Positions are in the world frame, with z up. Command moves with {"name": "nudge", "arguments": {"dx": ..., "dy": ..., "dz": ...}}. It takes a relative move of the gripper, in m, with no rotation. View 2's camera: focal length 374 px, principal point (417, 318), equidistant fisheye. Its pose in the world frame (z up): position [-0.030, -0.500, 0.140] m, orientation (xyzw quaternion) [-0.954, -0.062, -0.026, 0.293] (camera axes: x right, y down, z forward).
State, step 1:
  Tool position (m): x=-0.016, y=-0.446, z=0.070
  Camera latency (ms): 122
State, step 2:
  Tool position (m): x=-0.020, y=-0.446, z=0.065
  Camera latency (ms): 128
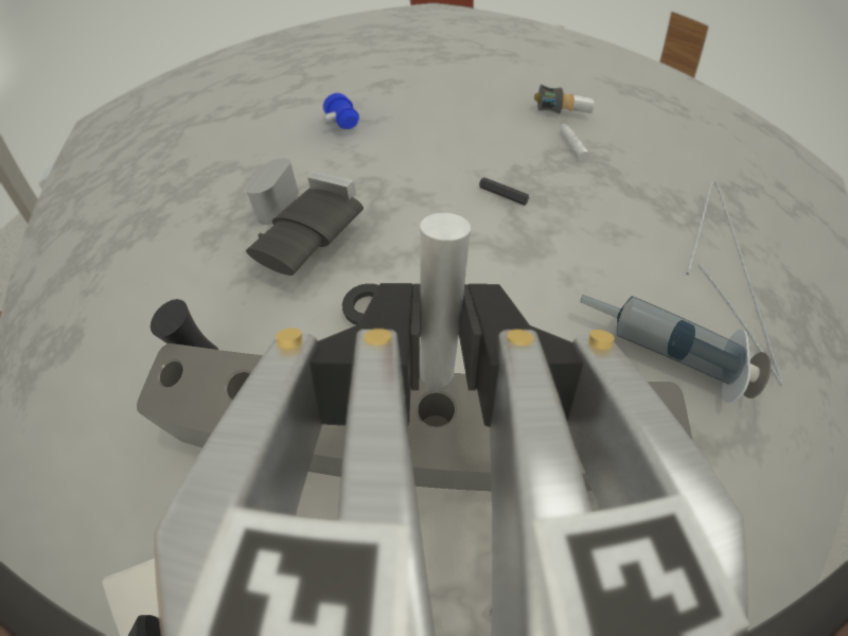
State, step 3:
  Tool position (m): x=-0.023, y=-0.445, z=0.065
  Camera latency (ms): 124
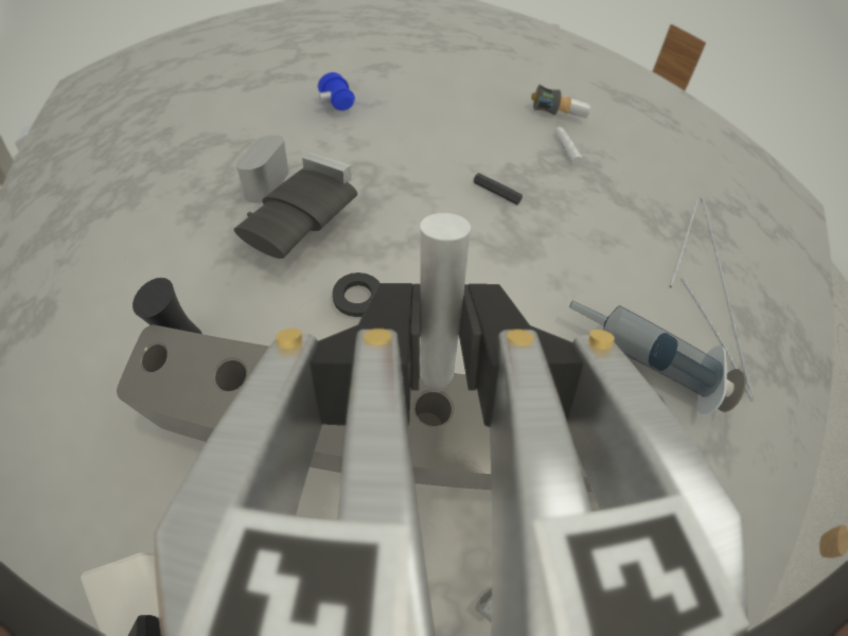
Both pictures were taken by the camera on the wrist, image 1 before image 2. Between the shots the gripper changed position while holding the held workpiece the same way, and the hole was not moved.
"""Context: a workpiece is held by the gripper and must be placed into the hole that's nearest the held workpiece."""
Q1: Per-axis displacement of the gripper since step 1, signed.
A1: x=-0.007, y=0.001, z=-0.005

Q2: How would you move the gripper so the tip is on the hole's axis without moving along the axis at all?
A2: {"name": "nudge", "arguments": {"dx": 0.001, "dy": -0.005, "dz": 0.000}}
